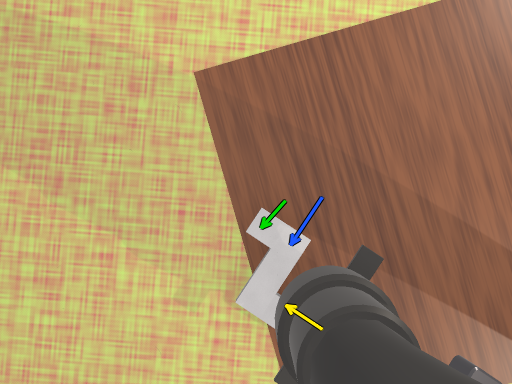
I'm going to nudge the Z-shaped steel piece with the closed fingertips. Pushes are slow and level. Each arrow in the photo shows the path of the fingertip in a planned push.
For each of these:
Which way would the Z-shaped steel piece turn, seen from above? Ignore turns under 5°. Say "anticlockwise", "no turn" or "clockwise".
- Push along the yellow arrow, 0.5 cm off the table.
clockwise
